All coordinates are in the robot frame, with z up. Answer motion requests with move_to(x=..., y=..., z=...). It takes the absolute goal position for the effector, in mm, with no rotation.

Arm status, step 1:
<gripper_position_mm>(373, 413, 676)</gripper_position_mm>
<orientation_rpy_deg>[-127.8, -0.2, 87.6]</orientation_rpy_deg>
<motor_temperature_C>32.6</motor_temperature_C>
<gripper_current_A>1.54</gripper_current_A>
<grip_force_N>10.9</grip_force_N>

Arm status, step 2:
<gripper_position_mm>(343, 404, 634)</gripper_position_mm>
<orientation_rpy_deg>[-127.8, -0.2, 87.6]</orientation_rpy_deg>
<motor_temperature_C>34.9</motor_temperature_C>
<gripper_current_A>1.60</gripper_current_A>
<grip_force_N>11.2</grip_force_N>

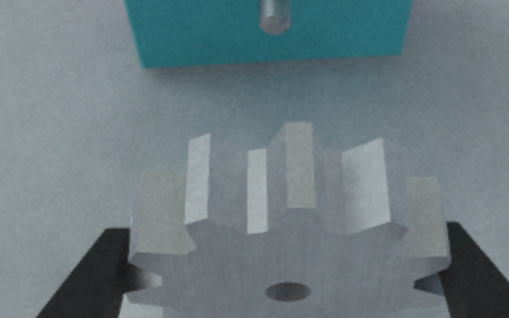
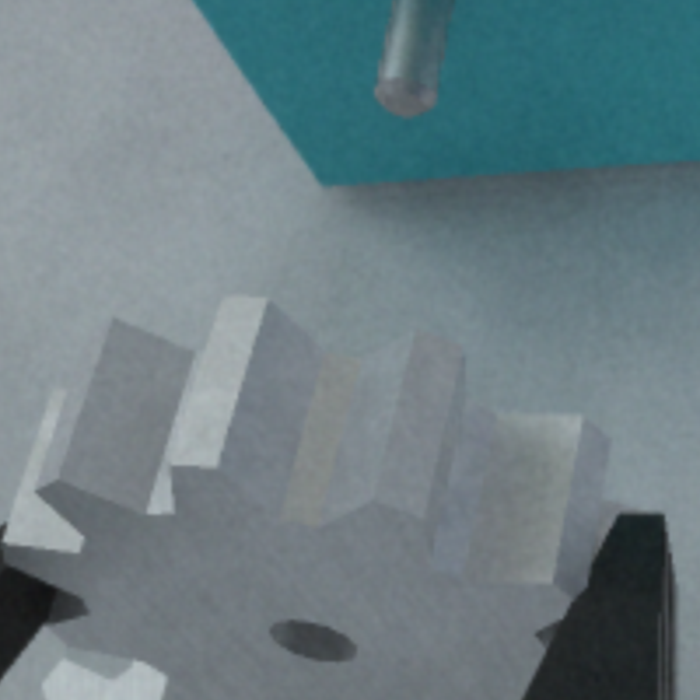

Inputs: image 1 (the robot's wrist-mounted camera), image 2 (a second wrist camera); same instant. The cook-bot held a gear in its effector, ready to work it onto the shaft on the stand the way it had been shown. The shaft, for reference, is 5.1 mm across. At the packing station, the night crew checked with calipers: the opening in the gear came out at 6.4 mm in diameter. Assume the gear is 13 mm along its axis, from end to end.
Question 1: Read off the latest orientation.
[-127.8, -0.2, 87.6]
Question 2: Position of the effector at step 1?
(373, 413, 676)
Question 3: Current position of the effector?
(343, 404, 634)
